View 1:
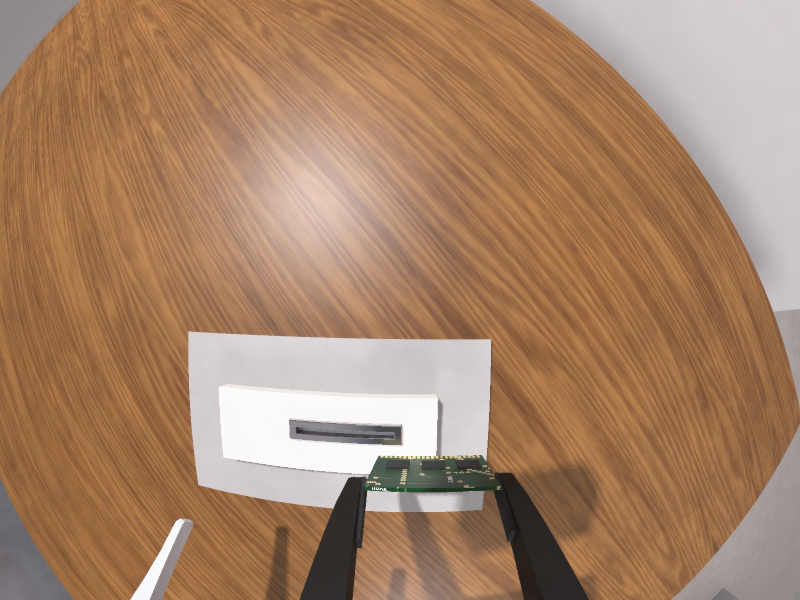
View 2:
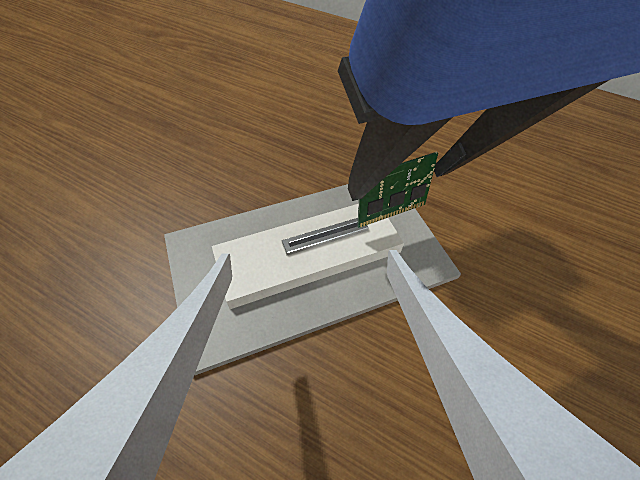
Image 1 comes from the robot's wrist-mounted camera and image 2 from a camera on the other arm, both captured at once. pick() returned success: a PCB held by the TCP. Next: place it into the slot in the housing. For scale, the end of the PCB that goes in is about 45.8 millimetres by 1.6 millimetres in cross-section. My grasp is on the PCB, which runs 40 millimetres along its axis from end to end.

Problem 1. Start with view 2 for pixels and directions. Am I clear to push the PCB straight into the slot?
No. Swing the PCB's rear end 5 degrees to the right and 2 degrees nearer to the camera, pivoting on its leading end. Move the PCB 37.5 mm to the left and 15.8 mm nearer to the camera. Then push it straight in.
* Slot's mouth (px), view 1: x=343, y=433
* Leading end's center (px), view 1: x=430, y=457
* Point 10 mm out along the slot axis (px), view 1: x=339, y=440
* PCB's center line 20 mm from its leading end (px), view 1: x=431, y=471
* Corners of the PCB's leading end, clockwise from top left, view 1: x=379, y=455, x=480, y=454, x=480, y=458, x=379, y=458
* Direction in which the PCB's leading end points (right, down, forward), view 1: [0.07, 0.17, 0.98]
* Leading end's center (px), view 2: x=391, y=215
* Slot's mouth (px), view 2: x=325, y=233
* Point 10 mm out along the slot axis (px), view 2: x=326, y=223
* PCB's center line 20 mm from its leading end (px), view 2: x=395, y=191
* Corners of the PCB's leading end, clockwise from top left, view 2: x=357, y=226, x=423, y=203, x=424, y=205, x=359, y=228
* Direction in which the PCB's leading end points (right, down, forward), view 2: [0.05, 0.62, 0.78]
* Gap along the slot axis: 9.1 mm
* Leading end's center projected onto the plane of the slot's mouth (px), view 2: x=389, y=224
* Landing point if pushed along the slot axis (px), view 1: x=429, y=450

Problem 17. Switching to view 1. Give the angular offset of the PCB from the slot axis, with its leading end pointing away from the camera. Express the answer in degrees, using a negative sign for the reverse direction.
4

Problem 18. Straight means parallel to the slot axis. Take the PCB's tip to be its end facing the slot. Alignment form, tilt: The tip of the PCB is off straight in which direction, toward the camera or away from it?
The tip is off straight by 4° away from the camera.

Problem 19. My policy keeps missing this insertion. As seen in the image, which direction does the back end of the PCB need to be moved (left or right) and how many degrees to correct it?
Right, 4 degrees

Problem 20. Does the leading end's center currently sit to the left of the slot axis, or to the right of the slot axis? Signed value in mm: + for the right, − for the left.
40.7
